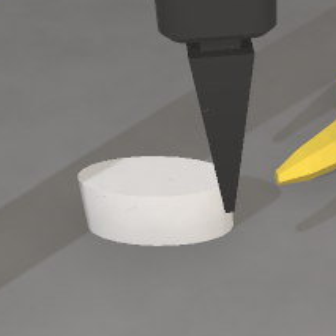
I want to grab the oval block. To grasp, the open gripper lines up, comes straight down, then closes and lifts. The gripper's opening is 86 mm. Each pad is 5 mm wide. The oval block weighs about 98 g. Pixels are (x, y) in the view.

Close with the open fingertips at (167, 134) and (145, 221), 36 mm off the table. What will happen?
It's held firmly, and lifts cleanly.
